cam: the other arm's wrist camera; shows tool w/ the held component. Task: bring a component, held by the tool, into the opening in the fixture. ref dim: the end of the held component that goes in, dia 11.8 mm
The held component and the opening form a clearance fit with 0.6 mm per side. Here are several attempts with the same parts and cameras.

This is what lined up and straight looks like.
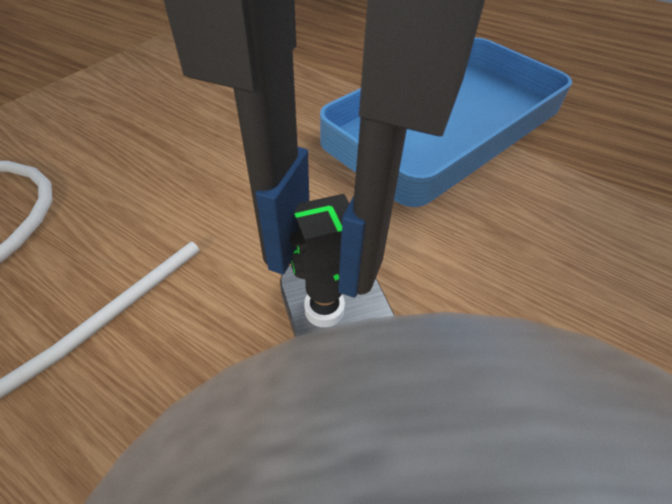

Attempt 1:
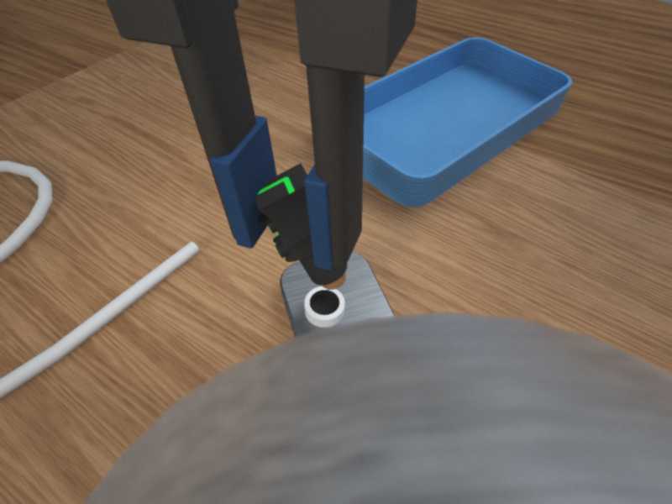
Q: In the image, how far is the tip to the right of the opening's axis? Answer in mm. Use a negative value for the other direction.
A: 4

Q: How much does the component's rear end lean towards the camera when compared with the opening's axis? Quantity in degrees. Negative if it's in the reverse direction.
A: -9.4

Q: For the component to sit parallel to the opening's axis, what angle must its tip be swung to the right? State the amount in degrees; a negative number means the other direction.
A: -23.6

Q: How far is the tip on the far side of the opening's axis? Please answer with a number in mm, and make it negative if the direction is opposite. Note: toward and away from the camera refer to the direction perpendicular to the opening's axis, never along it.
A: 1
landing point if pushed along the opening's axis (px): [333, 301]

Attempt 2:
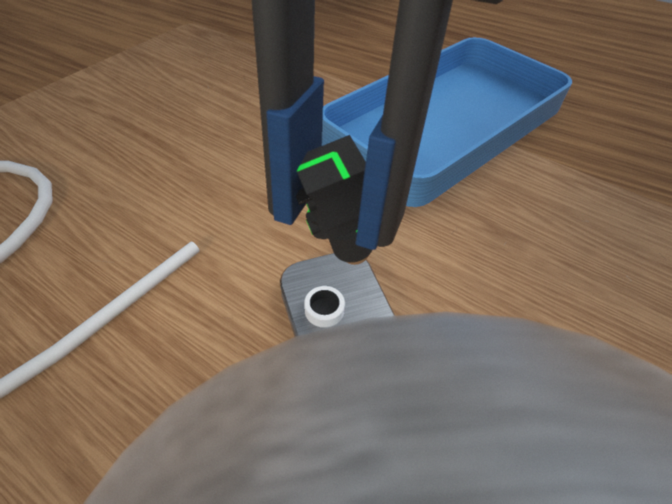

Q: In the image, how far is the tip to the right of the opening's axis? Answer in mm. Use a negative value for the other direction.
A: 12

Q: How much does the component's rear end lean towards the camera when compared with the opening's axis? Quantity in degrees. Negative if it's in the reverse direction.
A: 6.0

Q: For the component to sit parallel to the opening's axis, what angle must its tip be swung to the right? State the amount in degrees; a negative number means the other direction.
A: -12.9

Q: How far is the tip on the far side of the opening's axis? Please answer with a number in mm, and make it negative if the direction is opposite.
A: 4
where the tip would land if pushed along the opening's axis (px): [351, 295]

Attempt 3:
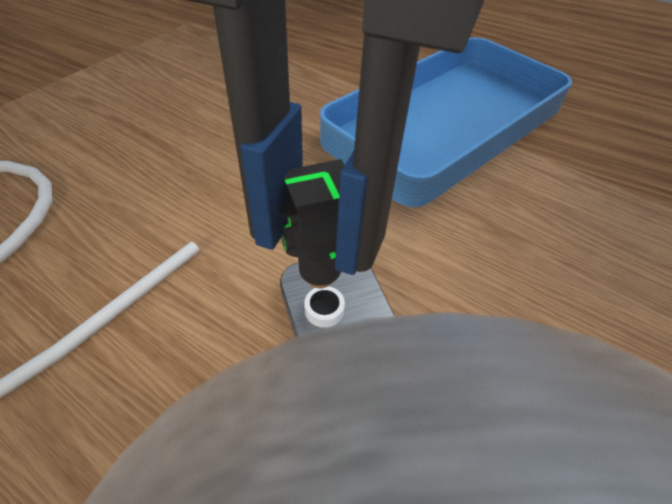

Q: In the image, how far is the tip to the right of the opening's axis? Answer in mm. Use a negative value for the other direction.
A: -2

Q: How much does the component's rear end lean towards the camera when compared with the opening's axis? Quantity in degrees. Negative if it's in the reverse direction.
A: 0.0

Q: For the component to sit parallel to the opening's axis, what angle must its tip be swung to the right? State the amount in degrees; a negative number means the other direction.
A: 0.0

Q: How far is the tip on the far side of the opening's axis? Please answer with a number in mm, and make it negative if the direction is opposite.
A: -4
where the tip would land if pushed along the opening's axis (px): [320, 310]

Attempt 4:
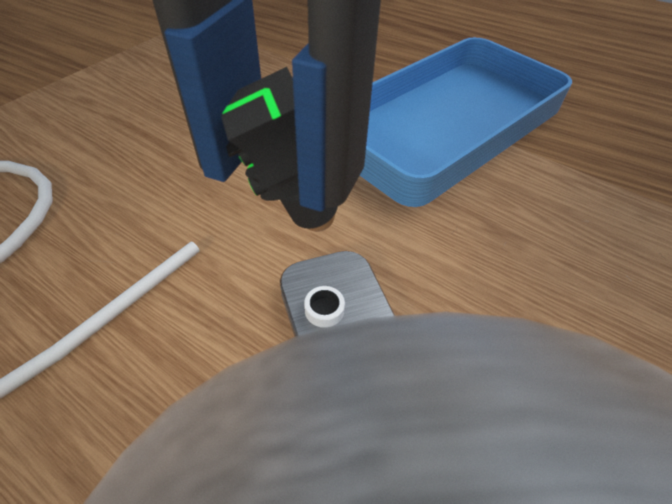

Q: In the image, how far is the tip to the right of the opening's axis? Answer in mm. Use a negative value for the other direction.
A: -2

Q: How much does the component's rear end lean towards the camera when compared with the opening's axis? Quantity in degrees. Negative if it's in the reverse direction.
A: 7.6

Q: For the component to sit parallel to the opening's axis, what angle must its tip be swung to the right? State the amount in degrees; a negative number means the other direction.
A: -17.2

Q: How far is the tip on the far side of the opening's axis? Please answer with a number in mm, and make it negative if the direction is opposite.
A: -2
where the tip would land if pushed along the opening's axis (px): [320, 306]

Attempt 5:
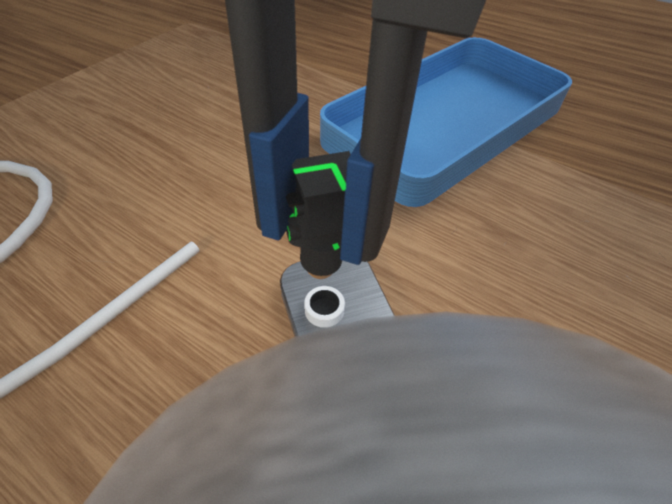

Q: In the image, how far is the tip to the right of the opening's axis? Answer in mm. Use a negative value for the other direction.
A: -2

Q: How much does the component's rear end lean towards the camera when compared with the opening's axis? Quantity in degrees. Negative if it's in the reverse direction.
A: 1.2

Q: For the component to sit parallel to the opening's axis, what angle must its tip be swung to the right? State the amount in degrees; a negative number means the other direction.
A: 2.9

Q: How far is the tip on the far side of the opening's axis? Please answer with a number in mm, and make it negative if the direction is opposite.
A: 0
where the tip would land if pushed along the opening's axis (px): [320, 302]

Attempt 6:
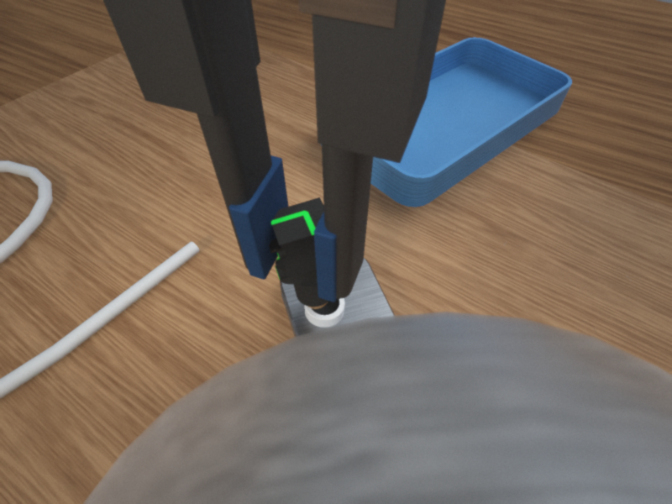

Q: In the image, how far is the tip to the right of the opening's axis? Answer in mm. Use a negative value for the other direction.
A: -4

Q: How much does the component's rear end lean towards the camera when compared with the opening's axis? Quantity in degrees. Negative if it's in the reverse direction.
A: -0.7

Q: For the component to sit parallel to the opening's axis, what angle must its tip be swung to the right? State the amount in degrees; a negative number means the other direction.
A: -6.0
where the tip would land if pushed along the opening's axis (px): [316, 302]
